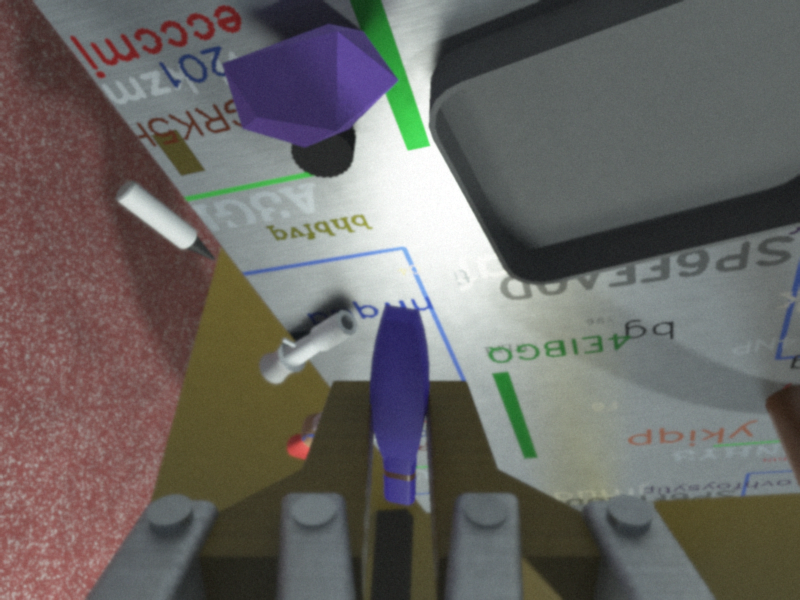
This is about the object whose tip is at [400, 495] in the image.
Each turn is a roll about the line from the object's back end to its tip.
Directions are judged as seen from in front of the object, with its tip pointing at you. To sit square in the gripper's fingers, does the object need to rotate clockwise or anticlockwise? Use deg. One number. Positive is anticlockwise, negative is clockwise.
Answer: -11.8
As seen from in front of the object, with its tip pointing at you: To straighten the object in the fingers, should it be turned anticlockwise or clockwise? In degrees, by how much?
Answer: clockwise, 11.8°
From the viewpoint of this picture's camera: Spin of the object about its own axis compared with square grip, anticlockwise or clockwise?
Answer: clockwise
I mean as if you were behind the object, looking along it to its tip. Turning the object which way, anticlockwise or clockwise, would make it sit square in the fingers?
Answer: anticlockwise
